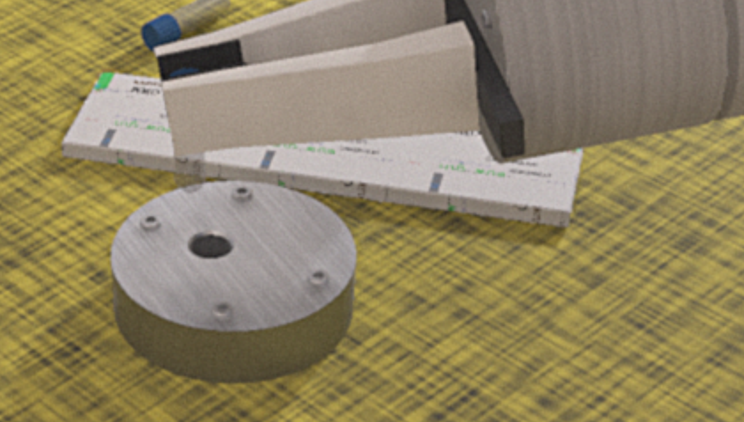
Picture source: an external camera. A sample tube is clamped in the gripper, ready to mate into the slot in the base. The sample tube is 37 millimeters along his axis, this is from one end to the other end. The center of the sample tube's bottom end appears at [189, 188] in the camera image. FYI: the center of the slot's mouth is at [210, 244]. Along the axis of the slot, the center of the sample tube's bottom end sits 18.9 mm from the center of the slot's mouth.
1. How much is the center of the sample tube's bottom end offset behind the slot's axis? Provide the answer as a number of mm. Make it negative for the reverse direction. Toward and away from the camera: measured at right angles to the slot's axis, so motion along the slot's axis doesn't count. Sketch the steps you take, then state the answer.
Leading end at [189, 188], slot at [210, 244]
Gap along the axis ≈ 18.9 mm
Pushed straight in, it lands at [190, 241]
Its miss has a component of 3.7 px away from the viewer
Scale that way ≈ 2.1 px/mm
Offset = 3.7 / 2.1 = 1.8 mm
Answer: 1.8

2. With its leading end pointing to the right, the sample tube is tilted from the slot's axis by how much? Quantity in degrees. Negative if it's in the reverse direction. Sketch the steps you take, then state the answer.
Leading end at [189, 188]
10 mm back along its center line: [189, 160]
If it were straight, that would be at [189, 160]
The difference has a component of 0.0 px to the right
At about 3.57 px/mm, that's 0.0 / 3.57 = 0.0 mm
Its rear end leans asin(0.0 / 10) = 0° that way
Answer: 0
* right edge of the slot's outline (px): [231, 244]
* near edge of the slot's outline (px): [211, 257]
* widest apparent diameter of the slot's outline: 42 px
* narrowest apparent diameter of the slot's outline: 25 px
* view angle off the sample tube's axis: 52°
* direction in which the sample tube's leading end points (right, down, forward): [0.08, 0.75, 0.66]
